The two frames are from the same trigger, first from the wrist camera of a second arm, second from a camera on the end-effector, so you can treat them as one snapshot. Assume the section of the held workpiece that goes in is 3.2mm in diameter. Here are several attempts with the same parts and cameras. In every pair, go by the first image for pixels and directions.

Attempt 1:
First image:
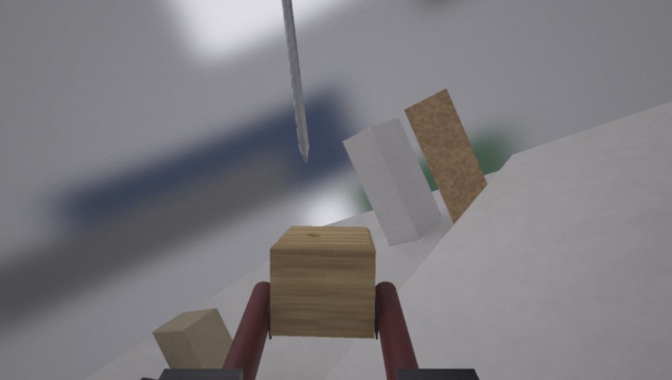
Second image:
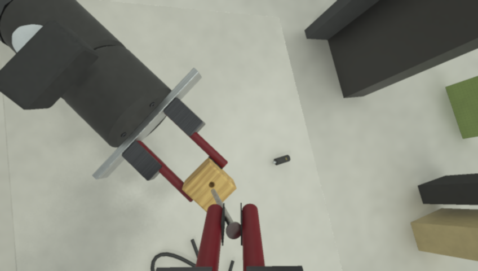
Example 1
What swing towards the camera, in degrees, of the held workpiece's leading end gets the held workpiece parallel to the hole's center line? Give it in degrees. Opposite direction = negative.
-2

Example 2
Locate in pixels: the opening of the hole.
(315,234)

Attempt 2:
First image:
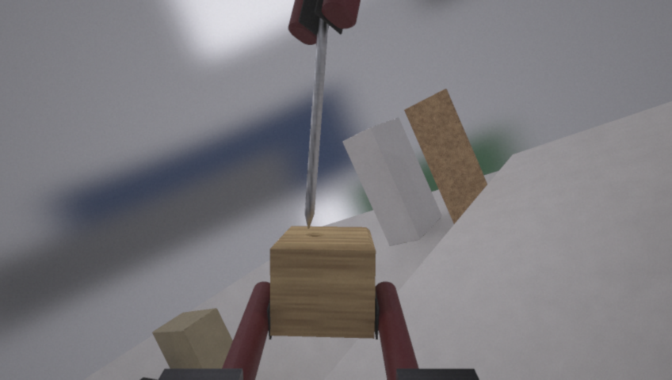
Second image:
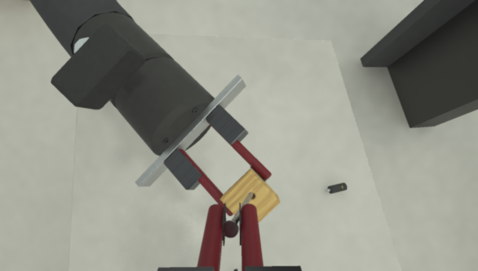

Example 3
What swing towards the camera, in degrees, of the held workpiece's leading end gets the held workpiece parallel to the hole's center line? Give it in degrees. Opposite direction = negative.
3

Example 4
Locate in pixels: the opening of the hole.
(315,234)

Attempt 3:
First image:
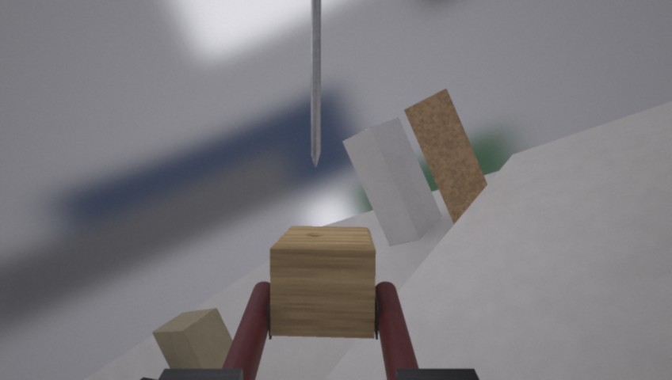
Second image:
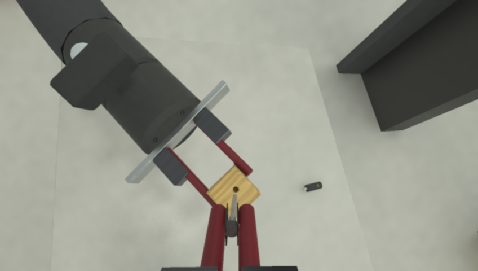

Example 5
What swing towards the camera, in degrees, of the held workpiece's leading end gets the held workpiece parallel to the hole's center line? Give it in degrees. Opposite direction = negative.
0

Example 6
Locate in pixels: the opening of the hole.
(315,234)

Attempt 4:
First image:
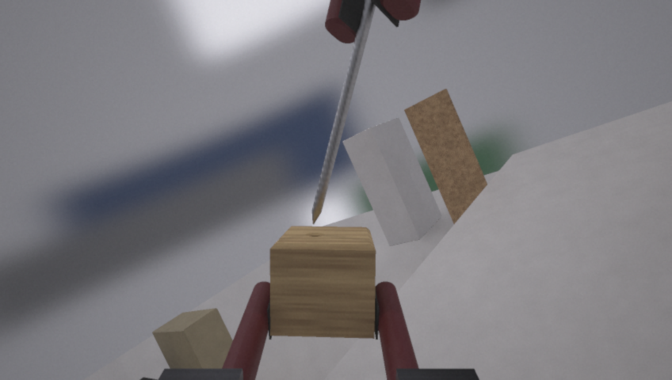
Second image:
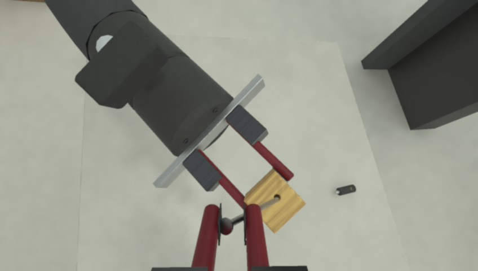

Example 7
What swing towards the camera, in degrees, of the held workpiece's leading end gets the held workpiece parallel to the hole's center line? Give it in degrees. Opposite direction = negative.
18

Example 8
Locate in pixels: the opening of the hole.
(315,234)
